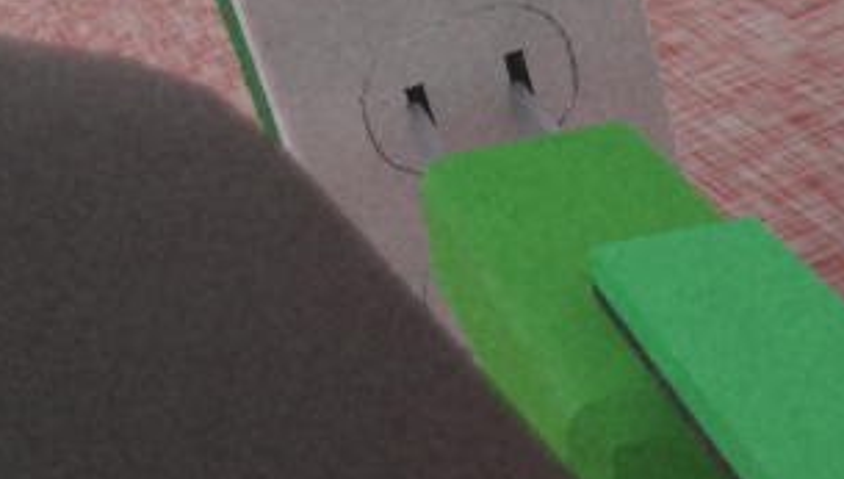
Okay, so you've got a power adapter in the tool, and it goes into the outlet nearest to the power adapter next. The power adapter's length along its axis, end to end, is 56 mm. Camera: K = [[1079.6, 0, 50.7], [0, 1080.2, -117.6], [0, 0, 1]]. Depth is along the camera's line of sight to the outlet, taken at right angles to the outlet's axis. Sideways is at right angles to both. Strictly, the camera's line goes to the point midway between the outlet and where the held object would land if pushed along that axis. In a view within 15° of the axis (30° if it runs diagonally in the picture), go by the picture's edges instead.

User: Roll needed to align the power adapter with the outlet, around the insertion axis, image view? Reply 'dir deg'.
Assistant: ccw 8
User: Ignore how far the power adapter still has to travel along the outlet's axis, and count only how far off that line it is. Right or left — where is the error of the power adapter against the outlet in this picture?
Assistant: Left
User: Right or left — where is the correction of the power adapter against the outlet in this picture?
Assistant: Right
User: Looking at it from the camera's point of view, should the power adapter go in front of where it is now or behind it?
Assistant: front
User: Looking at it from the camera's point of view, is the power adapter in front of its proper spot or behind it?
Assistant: behind
